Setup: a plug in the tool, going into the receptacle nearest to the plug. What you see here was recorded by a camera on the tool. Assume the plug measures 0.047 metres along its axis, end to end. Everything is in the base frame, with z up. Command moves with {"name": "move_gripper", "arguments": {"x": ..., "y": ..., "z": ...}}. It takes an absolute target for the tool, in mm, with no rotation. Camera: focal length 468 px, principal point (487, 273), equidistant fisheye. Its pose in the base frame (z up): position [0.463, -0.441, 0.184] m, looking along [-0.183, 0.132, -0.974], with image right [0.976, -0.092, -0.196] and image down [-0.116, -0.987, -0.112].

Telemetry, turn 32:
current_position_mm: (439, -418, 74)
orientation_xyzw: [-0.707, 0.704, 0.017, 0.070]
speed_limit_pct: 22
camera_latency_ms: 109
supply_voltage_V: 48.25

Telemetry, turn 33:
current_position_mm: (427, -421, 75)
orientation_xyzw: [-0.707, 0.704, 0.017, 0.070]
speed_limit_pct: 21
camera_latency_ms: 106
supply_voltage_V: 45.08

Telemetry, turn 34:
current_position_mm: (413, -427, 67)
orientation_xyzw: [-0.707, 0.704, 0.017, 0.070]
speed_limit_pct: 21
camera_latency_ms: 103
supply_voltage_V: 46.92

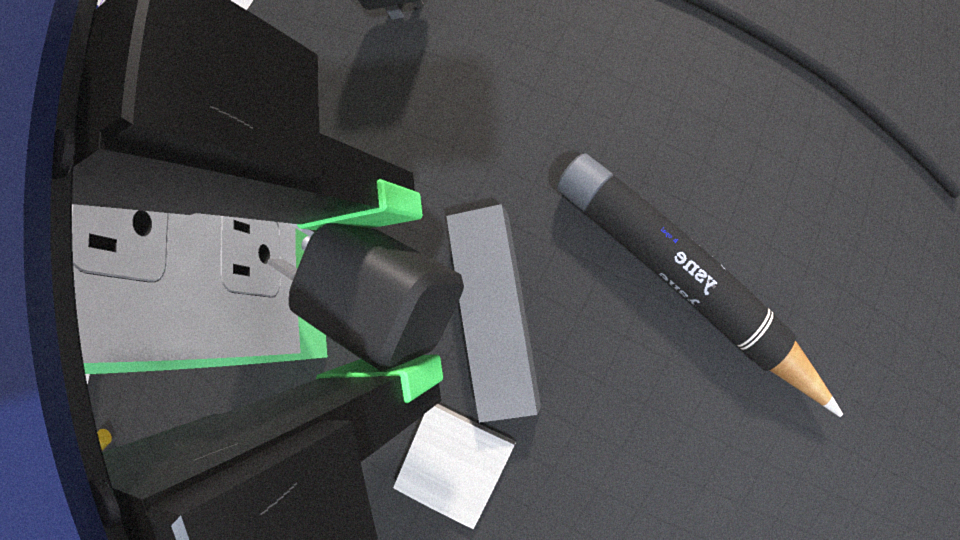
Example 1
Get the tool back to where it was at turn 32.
{"name": "move_gripper", "arguments": {"x": 439, "y": -418, "z": 74}}
